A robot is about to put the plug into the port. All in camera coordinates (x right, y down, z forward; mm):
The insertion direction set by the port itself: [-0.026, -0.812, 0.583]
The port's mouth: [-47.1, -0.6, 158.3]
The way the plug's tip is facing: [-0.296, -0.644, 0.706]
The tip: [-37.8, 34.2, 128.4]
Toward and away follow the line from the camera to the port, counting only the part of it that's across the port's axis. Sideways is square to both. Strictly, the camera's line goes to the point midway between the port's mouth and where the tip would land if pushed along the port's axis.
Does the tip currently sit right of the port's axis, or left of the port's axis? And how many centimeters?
Right, 0.65 cm
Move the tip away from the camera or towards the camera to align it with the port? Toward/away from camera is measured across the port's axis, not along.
Away
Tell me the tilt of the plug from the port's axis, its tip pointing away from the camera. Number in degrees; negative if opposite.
+16
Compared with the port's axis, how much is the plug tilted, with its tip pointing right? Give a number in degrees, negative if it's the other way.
-11
